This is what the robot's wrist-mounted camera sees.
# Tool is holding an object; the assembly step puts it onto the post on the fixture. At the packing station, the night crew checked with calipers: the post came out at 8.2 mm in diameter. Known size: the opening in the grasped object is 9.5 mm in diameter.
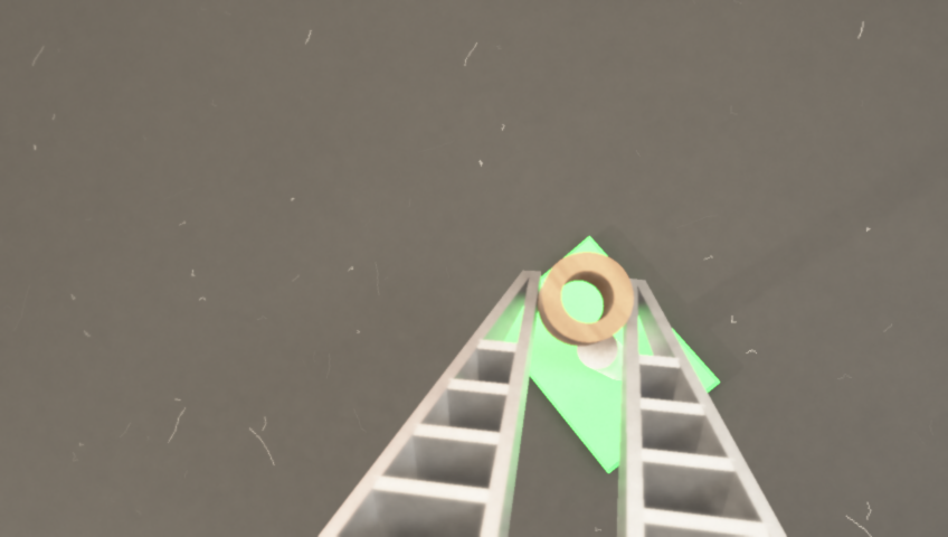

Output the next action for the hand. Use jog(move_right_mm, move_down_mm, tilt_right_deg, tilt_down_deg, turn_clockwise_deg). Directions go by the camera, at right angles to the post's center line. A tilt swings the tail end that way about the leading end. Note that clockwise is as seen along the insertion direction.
jog(3.0, 8.4, -14, -2, 0)
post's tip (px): (597, 348)
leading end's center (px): (578, 304)
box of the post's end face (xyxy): [576, 327, 618, 368]
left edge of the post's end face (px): (576, 348)
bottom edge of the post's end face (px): (597, 368)
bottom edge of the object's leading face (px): (579, 346)
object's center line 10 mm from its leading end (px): (585, 298)
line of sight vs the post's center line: 7°
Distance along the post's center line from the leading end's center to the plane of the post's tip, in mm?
Unclear when looking along the axis: roughly 0 to 7 mm. A side view would help.
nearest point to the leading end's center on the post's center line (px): (595, 346)
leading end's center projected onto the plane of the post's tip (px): (580, 307)
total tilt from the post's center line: 14°
